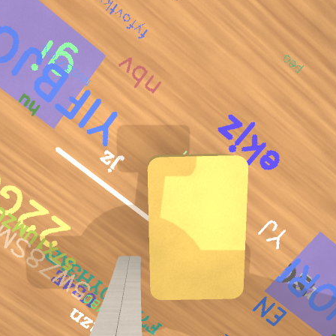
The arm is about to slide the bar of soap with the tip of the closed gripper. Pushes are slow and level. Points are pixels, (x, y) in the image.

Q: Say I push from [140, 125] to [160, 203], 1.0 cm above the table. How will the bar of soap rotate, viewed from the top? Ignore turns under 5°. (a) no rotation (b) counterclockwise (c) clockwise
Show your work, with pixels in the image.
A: In the image, it goes mostly down.
The center of mass is at [192, 223].
The push's line passes left of the center of mass.
Pushing down, left of the center of mass, turns it counterclockwise.
Answer: b
